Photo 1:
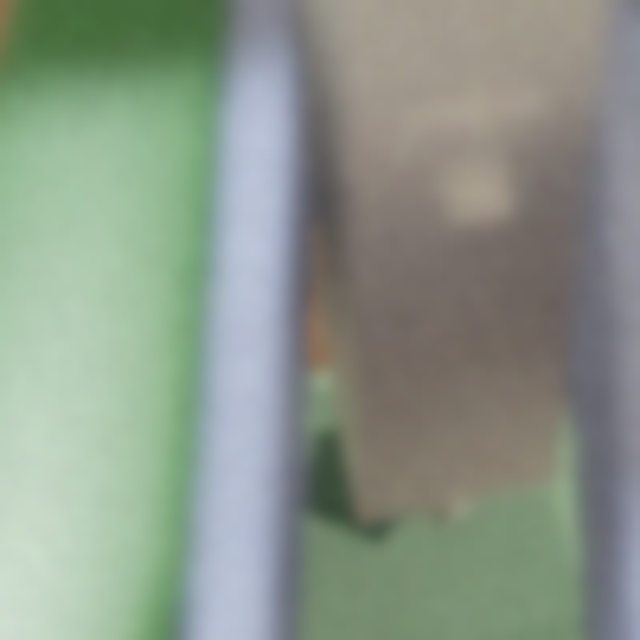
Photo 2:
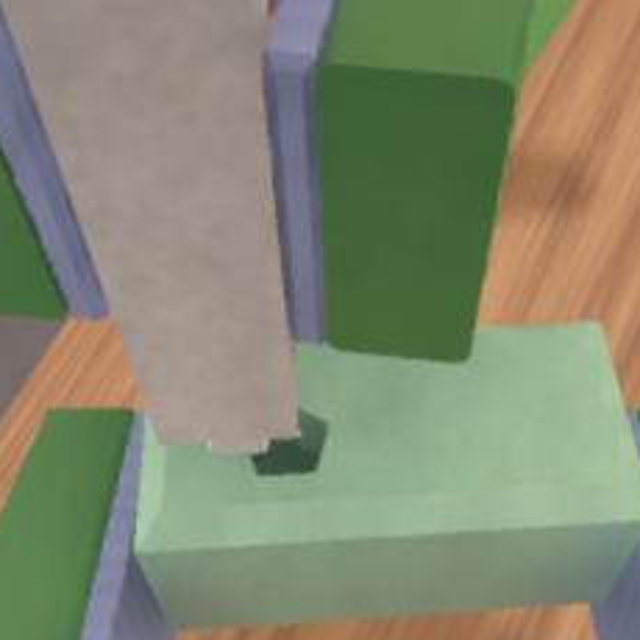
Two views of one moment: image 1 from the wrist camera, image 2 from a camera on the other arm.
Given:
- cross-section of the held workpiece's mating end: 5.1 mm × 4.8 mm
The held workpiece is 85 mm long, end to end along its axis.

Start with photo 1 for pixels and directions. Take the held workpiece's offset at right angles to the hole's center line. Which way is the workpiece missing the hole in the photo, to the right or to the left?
It's missing it to the right.

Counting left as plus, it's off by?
-2.8 mm
